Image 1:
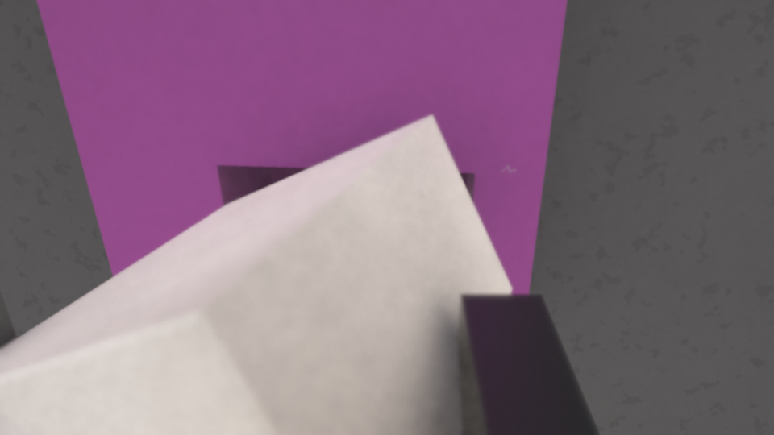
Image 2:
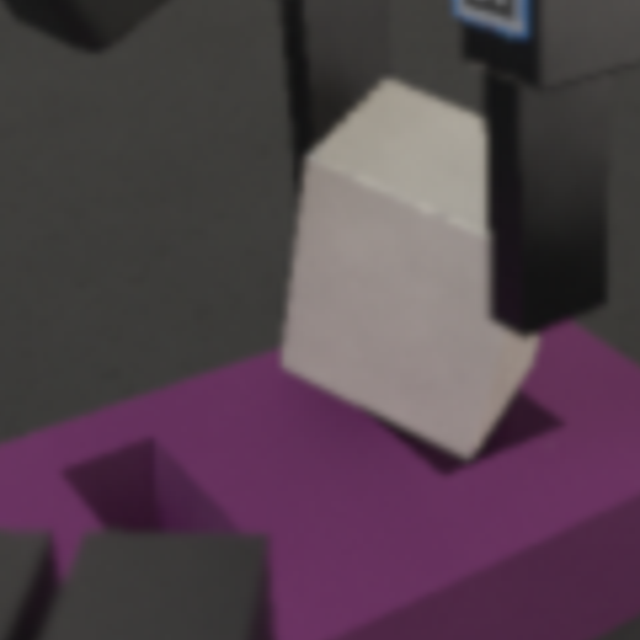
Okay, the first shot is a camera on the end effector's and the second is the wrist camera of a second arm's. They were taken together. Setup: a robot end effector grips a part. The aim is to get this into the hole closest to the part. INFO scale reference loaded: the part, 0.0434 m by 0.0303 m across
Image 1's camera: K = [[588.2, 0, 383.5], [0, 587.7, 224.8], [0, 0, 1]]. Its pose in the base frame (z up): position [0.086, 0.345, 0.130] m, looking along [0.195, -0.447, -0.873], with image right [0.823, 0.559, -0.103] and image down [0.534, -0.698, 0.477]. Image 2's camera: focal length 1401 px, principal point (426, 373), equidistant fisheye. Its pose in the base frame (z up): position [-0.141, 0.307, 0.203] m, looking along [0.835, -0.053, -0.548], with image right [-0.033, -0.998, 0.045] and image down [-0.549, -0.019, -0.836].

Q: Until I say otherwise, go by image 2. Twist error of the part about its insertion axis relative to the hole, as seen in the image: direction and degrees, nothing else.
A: counterclockwise 28°
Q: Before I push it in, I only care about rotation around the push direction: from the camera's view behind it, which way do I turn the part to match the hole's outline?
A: Clockwise
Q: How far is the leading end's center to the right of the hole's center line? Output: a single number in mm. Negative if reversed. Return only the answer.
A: -7
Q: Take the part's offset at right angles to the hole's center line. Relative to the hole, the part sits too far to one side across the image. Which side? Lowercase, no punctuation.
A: left
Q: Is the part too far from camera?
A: No
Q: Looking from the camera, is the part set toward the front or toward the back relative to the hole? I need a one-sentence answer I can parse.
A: It is set toward the front.
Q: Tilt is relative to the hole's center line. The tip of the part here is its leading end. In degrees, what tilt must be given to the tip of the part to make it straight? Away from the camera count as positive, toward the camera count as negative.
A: -14°
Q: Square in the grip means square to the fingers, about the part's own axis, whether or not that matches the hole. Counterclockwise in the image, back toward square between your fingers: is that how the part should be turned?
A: No
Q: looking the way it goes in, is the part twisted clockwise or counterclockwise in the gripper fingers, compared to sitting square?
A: counterclockwise
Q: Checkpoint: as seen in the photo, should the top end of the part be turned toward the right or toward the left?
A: left
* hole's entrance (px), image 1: (347, 248)
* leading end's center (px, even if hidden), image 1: (360, 242)
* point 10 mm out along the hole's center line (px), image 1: (337, 278)
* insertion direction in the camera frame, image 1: [0.10, -0.48, 0.87]
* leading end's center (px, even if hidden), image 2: (407, 367)
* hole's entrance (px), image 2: (439, 396)
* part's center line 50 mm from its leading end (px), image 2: (447, 184)
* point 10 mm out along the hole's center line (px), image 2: (441, 356)
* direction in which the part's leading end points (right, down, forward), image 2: [-0.16, 0.67, 0.73]
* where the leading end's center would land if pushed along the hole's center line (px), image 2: (406, 396)
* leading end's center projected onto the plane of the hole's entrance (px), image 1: (366, 222)
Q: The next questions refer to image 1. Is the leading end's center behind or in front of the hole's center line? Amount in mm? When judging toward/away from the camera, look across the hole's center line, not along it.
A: in front, 7 mm
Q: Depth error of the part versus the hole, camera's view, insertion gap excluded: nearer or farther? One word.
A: nearer
